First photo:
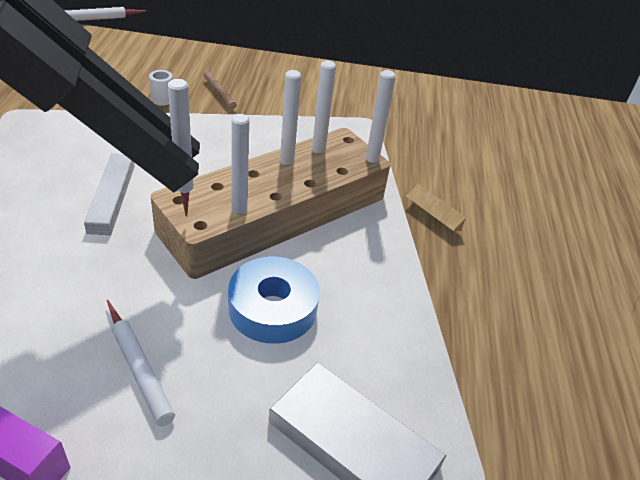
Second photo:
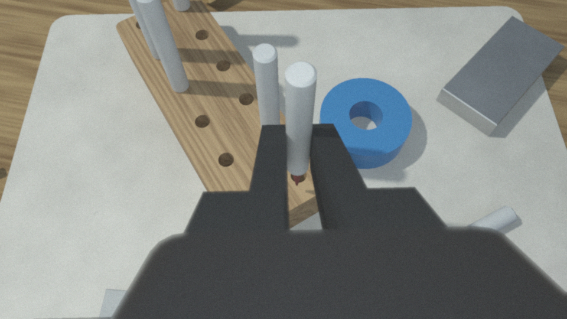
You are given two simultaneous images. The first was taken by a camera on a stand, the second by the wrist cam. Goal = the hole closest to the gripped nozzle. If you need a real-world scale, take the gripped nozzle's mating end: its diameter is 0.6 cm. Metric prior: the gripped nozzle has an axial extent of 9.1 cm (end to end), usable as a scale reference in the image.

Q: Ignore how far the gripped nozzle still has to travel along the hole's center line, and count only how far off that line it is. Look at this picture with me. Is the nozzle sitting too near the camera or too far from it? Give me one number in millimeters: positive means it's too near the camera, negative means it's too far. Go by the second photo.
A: +8 mm
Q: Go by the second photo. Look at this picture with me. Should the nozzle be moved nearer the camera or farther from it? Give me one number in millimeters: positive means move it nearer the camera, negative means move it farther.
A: -8 mm
